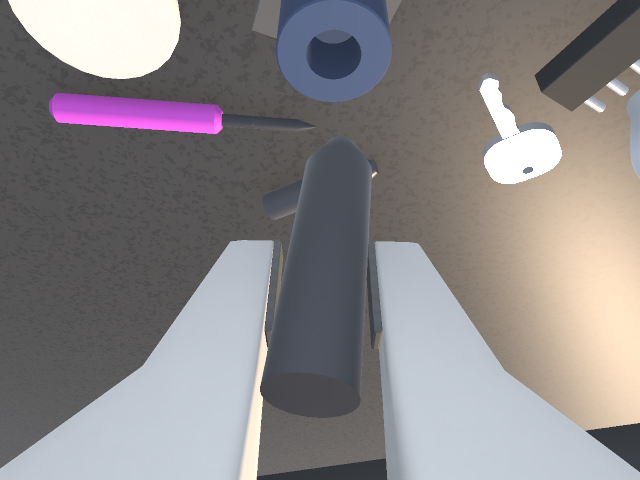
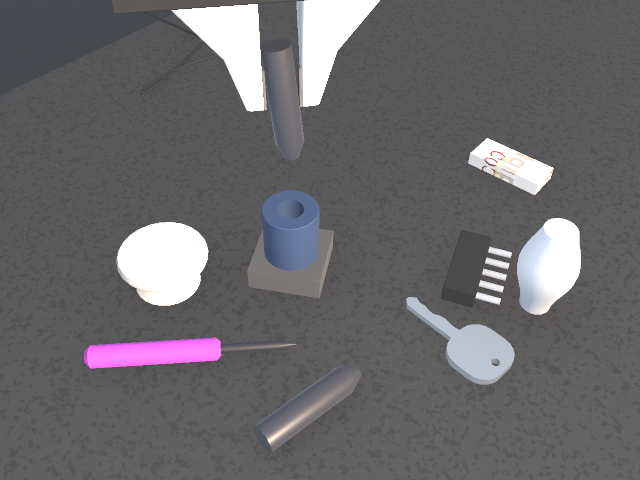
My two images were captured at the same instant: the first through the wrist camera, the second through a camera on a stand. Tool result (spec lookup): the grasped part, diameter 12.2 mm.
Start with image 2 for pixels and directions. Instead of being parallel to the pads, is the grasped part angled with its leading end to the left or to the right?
Right

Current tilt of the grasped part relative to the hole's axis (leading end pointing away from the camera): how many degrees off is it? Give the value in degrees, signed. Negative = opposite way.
-7

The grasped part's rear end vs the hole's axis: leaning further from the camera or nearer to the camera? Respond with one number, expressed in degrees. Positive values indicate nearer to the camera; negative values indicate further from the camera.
-7

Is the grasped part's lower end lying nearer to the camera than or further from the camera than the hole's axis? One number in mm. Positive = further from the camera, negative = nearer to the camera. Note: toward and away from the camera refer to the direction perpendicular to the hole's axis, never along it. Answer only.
+0.3
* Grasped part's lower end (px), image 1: (341, 148)
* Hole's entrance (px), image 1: (333, 55)
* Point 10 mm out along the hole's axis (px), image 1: (333, 82)
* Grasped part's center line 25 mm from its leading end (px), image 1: (329, 244)
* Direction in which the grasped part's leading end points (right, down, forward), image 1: [0.11, -0.73, 0.68]
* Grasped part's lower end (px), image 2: (292, 156)
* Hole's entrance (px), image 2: (290, 209)
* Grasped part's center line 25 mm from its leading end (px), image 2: (284, 104)
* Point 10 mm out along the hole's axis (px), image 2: (290, 192)
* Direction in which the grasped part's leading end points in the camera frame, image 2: [0.11, 0.77, 0.63]
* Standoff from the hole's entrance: 30.5 mm
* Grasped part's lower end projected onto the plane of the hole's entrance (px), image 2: (293, 208)
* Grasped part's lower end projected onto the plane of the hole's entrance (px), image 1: (339, 55)

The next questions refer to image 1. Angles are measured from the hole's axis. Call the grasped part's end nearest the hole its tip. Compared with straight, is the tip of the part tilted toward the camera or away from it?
The tip is tilted 8° away from the camera.

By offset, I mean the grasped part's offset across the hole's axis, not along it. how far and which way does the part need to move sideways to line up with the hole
1.4 mm left

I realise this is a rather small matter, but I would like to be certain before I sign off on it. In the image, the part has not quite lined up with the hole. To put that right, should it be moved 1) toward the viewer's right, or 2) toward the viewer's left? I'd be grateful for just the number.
2

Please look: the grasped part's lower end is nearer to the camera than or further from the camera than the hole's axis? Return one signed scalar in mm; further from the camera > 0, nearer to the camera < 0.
0.0

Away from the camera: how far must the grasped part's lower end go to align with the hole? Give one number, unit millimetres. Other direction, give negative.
0.0
